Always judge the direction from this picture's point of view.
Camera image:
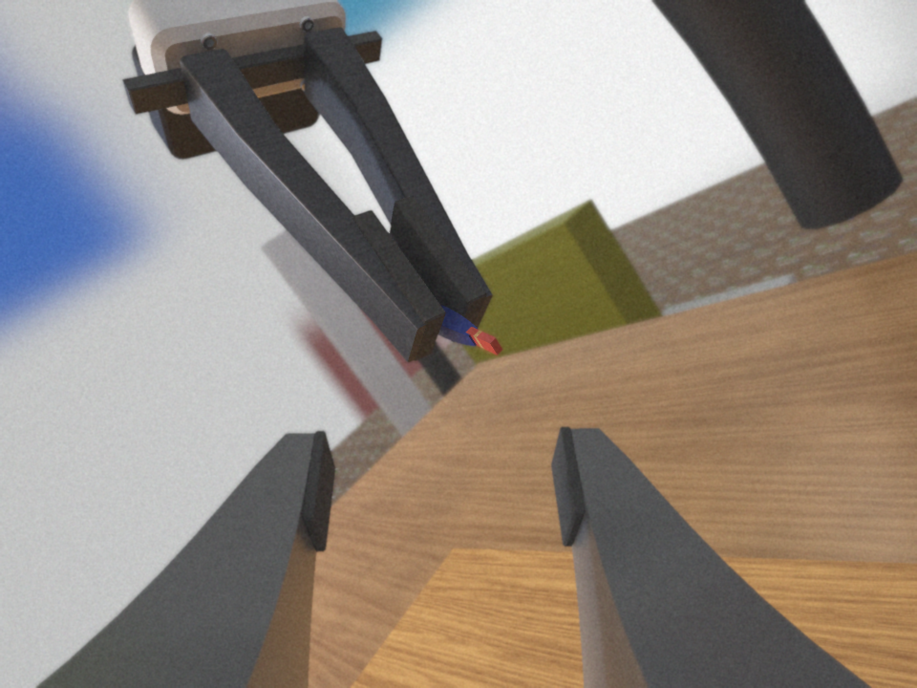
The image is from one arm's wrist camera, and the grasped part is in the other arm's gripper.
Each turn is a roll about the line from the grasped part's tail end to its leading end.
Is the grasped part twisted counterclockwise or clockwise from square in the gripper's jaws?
counterclockwise
